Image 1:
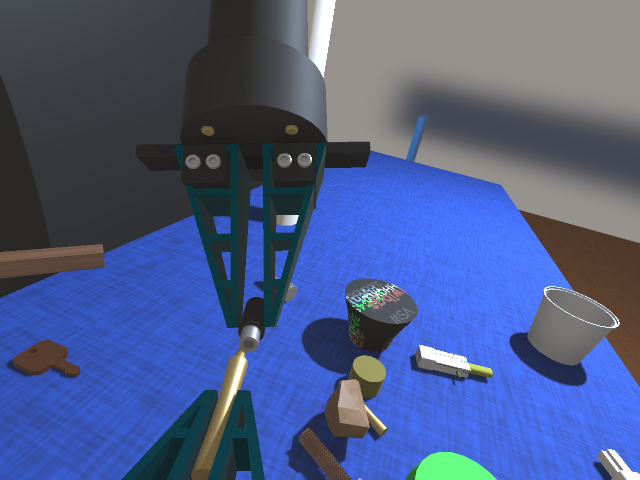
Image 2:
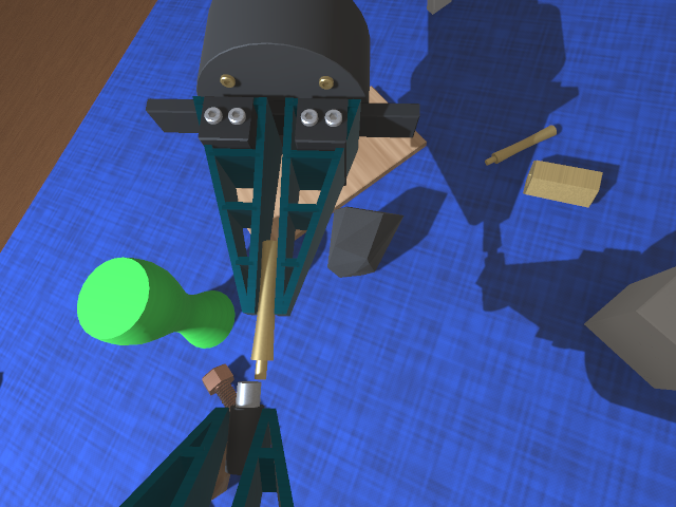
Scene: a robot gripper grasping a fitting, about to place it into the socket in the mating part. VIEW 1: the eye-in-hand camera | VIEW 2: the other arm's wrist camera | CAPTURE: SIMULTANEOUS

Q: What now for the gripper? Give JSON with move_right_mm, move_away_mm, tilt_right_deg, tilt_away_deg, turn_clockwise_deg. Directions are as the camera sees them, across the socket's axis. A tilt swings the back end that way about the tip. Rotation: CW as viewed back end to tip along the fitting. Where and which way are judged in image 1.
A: {"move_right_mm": 1.8, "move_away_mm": -3.4, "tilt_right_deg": 1, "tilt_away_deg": 0, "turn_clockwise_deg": 0}
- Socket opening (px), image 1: (248, 344)
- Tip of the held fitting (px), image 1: (241, 351)
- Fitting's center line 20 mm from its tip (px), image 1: (228, 396)
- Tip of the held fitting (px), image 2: (260, 379)
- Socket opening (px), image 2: (249, 382)
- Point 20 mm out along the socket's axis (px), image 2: (254, 316)
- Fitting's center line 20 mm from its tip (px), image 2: (266, 315)
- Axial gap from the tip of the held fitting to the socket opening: 0.0007 m
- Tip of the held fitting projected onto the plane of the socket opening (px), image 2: (260, 381)
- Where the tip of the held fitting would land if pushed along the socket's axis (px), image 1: (241, 350)
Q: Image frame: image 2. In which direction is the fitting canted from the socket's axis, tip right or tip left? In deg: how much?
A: 1° left
